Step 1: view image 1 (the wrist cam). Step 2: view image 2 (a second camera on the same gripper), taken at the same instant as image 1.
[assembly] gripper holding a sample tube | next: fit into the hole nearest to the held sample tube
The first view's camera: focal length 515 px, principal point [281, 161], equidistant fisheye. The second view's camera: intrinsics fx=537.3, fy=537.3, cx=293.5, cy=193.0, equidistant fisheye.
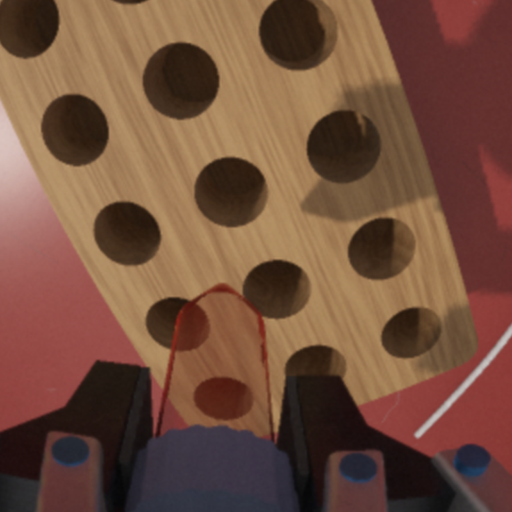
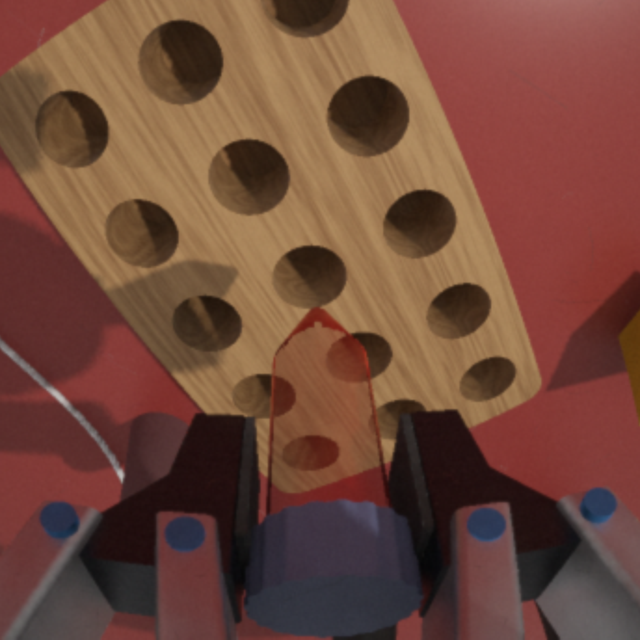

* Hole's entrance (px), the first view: [231, 192]
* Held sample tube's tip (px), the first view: [222, 291]
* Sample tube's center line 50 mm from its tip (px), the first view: [214, 463]
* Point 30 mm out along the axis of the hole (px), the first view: [223, 238]
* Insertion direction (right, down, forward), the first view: [-0.04, -0.27, 0.96]
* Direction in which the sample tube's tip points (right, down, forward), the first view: [-0.07, -0.26, 0.96]
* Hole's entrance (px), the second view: [309, 278]
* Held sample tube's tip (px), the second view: [317, 315]
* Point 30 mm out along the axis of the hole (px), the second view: [317, 347]
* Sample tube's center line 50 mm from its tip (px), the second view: [329, 524]
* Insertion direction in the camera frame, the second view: [-0.03, -0.38, 0.92]
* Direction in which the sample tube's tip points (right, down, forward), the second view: [0.00, -0.40, 0.92]
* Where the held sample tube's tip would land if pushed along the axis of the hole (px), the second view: [308, 241]
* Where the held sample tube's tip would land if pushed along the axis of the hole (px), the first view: [230, 231]
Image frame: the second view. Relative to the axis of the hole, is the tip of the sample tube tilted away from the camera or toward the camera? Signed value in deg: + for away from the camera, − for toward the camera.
-0.4
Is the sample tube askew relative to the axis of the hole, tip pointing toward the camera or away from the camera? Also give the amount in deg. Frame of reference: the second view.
Toward, 0.4°
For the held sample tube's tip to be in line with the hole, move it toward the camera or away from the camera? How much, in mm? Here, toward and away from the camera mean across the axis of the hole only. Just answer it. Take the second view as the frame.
Away, 11.3 mm
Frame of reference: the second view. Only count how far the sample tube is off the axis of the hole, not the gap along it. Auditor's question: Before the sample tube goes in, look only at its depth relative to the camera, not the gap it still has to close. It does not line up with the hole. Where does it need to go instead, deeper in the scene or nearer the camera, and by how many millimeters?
Deeper in the scene, 11.3 mm
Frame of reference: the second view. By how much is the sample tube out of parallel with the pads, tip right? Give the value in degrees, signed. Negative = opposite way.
0.0
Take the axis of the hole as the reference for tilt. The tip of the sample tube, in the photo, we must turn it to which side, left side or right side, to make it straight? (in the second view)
left
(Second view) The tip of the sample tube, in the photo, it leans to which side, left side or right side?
right
